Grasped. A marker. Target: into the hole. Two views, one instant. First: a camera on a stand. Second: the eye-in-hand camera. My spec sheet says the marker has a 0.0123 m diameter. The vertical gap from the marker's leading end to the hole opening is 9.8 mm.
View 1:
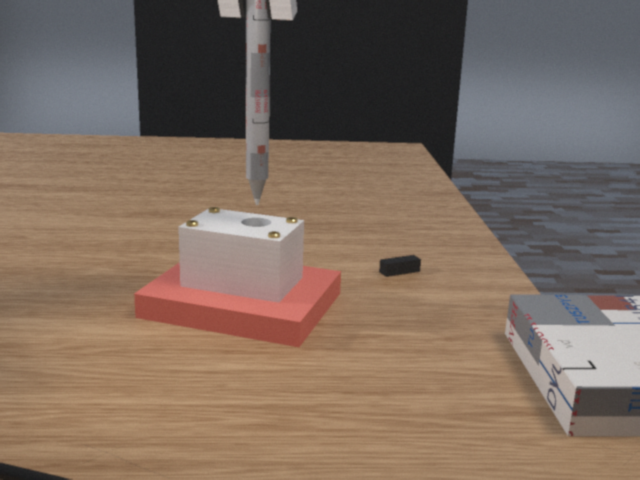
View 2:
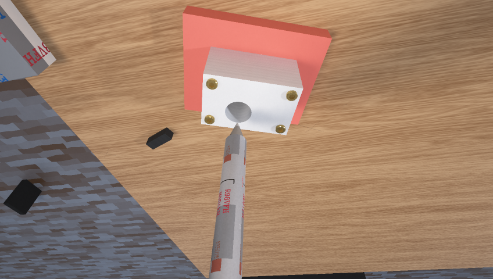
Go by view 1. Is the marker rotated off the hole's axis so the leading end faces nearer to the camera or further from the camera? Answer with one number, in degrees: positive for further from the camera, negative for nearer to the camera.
-0.1
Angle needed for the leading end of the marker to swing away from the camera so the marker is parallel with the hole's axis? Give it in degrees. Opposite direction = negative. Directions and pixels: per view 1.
0.1
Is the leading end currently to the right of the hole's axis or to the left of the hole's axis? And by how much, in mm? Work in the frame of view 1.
0 mm
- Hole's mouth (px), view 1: (256,222)
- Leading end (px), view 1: (257,204)
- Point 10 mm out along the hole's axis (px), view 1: (256,205)
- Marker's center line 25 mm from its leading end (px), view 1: (257,161)
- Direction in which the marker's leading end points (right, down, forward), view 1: [-0.04, 0.94, 0.33]
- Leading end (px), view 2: (237,123)
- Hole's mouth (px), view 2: (238,112)
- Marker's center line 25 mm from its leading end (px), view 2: (235,153)
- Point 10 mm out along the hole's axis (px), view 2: (237,122)
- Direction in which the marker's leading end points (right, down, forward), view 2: [0.03, -0.70, 0.71]
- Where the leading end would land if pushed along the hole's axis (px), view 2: (238,113)
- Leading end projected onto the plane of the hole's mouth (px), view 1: (257,221)
